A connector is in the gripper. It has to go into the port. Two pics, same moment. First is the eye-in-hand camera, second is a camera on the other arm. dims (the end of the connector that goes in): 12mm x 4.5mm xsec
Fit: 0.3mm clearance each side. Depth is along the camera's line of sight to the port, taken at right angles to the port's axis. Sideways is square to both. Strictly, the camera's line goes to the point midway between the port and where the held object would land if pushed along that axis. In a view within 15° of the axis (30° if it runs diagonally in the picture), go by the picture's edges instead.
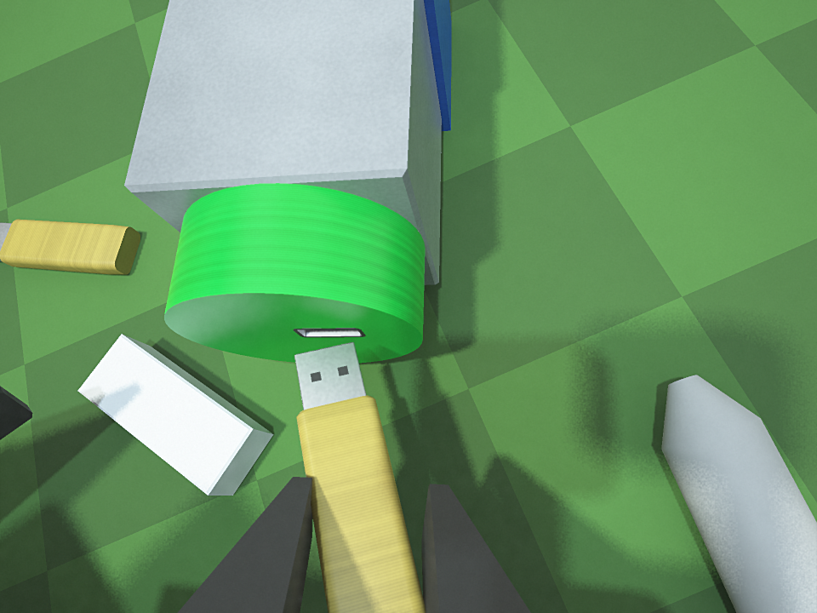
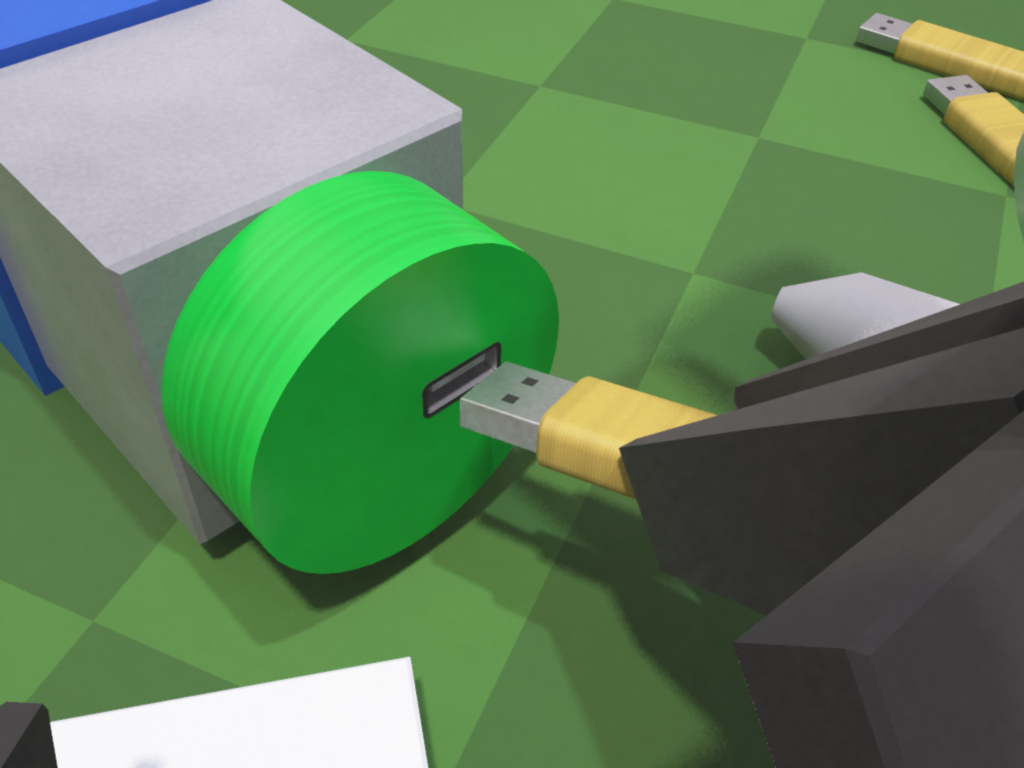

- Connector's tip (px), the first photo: (325, 352)
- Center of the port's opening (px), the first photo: (329, 332)
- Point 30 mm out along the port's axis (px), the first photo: (316, 487)
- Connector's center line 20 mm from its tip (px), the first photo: (344, 449)
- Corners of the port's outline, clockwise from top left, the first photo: (296, 329), (356, 328), (362, 335), (304, 336)
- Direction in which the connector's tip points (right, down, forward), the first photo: [-0.25, -0.84, 0.48]
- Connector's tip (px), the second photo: (482, 392)
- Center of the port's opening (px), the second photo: (462, 379)
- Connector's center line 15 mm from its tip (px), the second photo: (582, 425)
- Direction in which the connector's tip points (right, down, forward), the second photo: [-0.87, -0.28, 0.41]
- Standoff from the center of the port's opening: 4 mm
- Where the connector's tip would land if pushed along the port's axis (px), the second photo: (461, 375)
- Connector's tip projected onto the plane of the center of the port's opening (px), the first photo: (327, 331)
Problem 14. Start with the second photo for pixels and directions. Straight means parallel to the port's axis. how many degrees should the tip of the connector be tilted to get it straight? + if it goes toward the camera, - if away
-4°
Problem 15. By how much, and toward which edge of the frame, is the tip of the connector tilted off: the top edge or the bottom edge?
19° toward the bottom edge
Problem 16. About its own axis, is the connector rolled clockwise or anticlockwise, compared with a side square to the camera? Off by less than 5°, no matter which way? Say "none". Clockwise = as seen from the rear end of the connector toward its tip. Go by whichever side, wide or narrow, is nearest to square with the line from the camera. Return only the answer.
Anticlockwise
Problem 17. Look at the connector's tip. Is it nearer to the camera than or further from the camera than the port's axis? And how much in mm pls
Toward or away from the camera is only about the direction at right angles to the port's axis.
1 mm nearer
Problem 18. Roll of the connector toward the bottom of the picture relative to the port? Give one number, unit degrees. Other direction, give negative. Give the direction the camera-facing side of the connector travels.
-13
